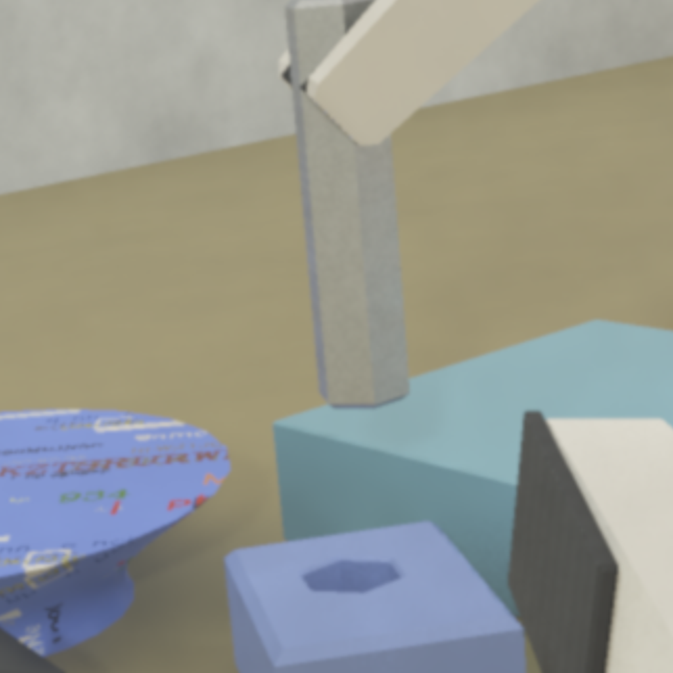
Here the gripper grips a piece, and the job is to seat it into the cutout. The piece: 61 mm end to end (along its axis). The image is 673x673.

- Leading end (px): [364, 399]
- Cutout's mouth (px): [351, 573]
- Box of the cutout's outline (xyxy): [302, 556, 400, 591]
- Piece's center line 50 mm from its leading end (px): [338, 73]
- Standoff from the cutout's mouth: 28.7 mm
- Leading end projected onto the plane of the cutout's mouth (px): [378, 569]
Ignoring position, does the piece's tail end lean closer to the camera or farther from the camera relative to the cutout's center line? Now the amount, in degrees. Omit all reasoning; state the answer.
0.0°
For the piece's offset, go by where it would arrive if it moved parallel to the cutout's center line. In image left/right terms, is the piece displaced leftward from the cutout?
No
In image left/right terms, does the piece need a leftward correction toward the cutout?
Yes
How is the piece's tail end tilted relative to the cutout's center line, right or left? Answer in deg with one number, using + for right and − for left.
0.0
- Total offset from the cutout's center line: 4.5 mm
